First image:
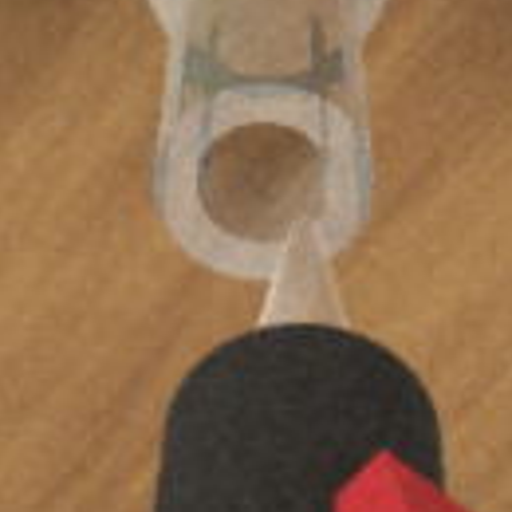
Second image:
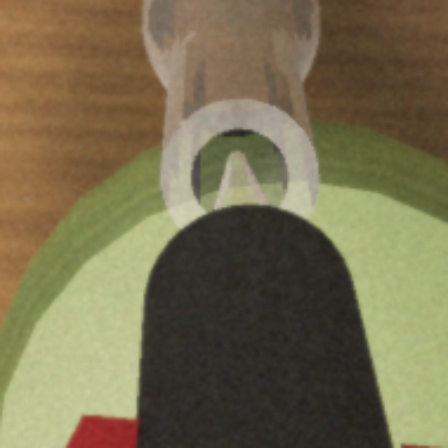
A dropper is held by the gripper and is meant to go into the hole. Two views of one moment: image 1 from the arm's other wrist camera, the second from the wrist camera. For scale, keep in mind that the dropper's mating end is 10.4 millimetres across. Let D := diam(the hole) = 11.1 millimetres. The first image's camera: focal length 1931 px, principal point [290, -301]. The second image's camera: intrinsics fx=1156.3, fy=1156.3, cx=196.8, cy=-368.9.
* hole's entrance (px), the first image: [263, 183]
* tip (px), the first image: [304, 227]
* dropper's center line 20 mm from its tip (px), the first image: [302, 380]
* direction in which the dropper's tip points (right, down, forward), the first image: [0.01, -0.28, 0.96]
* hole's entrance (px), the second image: [239, 177]
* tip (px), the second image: [237, 160]
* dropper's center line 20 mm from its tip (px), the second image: [246, 264]
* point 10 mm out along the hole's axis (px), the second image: [242, 223]
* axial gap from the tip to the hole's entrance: 4 mm
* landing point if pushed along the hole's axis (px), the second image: [236, 144]
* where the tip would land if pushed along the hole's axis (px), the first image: [304, 202]
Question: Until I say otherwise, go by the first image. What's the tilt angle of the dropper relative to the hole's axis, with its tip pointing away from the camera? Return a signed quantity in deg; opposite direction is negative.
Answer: 0
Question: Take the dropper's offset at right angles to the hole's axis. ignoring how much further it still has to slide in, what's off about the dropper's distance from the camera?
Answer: it's too far
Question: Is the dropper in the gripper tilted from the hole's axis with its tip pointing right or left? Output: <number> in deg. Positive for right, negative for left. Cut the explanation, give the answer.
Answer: 1
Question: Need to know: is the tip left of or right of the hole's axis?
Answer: right
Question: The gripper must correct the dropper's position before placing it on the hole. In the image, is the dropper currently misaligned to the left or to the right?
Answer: To the right
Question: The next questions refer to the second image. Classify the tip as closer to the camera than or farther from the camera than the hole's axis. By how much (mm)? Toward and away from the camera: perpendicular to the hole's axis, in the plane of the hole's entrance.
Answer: 4 mm closer
